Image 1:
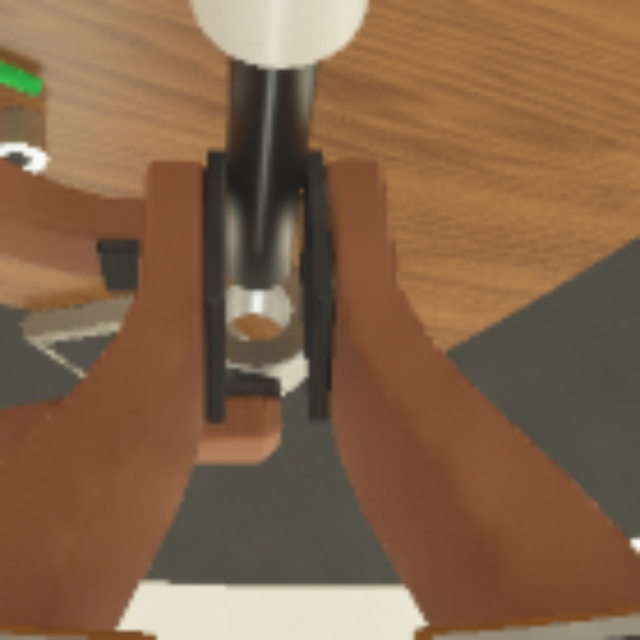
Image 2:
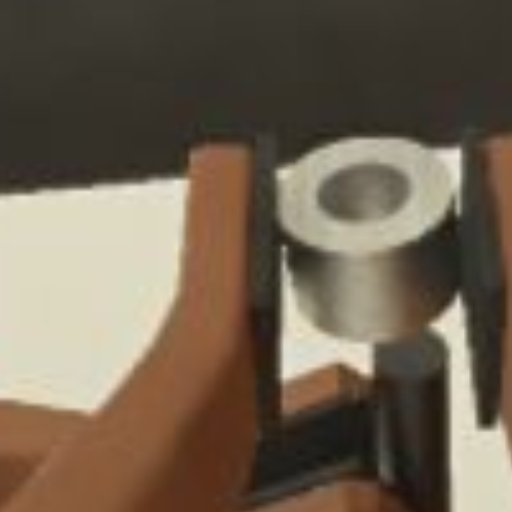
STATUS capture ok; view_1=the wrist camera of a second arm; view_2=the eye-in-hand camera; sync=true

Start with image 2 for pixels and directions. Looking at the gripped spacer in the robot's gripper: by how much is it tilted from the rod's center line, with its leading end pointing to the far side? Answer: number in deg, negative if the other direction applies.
-0.1
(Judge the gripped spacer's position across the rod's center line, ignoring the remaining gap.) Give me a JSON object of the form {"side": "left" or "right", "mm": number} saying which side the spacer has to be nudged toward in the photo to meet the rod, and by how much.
{"side": "right", "mm": 2.5}
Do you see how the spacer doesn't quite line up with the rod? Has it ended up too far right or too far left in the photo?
It's ended up too far left.
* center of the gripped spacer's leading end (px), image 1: x=255, y=309
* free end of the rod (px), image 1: x=257, y=260
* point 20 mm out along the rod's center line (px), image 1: x=252, y=319
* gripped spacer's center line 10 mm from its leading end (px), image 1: x=253, y=341
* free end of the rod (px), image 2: x=409, y=351
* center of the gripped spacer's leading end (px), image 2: x=377, y=284
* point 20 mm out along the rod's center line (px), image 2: x=402, y=187
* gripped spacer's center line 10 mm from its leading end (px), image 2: x=365, y=199
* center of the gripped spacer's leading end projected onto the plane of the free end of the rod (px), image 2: x=382, y=354
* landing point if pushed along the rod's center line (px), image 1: x=257, y=282
